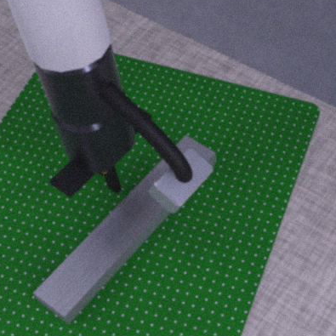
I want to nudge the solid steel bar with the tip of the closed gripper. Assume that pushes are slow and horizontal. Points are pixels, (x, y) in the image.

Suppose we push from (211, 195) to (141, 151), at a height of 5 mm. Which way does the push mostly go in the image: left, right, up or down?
left

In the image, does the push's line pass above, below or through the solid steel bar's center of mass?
Above it

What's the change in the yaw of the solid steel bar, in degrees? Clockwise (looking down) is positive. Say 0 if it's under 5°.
-33
